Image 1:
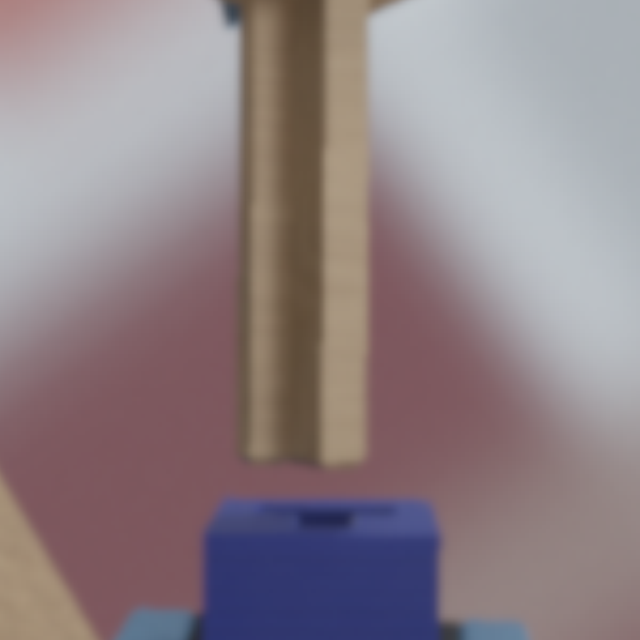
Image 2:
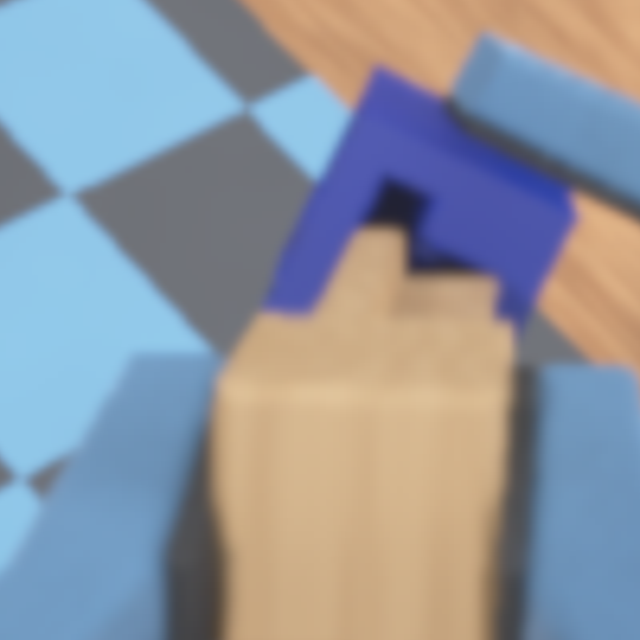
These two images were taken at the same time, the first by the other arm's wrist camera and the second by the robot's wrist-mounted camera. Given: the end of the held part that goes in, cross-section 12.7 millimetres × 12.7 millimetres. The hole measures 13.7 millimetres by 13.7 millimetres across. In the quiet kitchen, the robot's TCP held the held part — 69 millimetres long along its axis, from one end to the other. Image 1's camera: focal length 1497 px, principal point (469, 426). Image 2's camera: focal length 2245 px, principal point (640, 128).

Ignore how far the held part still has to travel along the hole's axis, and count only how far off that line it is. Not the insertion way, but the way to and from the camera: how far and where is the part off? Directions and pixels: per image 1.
1 mm too close to the camera
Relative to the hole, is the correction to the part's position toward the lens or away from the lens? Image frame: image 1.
Away from the lens
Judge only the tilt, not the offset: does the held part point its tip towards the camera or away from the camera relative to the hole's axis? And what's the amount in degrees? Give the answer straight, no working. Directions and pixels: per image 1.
towards, 3°
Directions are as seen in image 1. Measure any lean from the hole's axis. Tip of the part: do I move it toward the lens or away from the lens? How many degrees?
Away from the lens, 3°
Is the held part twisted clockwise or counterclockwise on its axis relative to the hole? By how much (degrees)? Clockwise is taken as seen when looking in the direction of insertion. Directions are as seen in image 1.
counterclockwise, 25°
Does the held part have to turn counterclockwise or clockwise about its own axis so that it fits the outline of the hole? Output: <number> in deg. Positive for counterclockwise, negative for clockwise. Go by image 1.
-25
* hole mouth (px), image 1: (325, 515)
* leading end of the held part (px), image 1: (317, 465)
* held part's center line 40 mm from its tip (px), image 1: (321, 69)
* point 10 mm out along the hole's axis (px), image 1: (326, 418)
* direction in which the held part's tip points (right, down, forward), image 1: [-0.01, 1.00, 0.04]
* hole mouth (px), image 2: (418, 272)
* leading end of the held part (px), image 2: (425, 299)
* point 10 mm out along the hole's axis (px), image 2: (416, 296)
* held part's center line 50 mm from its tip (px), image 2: (380, 447)
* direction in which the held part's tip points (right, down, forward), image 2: [-0.03, -0.13, 0.99]
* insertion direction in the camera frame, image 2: [-0.08, -0.16, 0.98]
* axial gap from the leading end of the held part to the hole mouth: 5 mm
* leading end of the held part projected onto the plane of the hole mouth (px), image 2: (426, 286)
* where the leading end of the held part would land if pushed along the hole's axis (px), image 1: (316, 517)
